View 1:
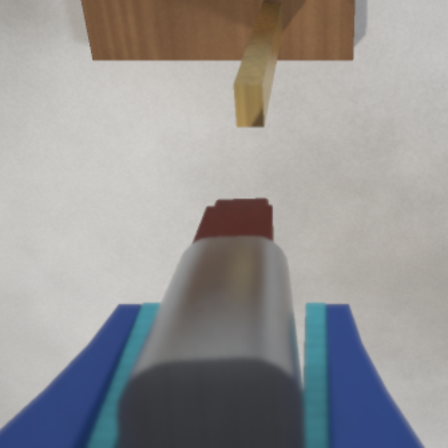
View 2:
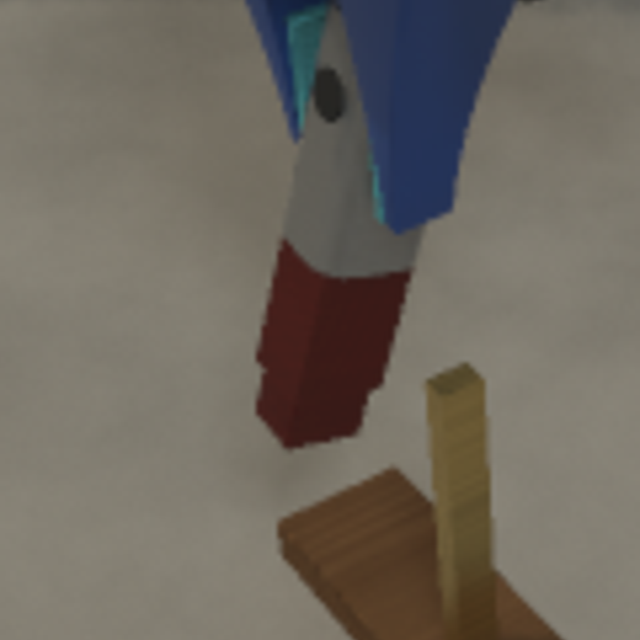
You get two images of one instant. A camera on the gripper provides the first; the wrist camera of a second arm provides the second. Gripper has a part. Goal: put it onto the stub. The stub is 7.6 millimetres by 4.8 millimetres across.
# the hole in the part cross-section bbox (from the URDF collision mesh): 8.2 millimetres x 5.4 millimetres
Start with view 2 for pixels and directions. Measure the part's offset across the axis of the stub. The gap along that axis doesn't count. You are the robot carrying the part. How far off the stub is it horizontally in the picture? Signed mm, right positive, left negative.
-22.1 mm

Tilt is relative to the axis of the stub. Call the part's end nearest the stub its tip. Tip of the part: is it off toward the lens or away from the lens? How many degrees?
Toward the lens, 4°

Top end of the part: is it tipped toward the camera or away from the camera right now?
away

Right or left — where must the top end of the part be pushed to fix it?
It must be pushed to the left.

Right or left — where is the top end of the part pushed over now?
It is pushed over to the right.

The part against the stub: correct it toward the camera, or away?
away

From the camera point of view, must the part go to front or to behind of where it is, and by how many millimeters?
To behind, 9.1 mm
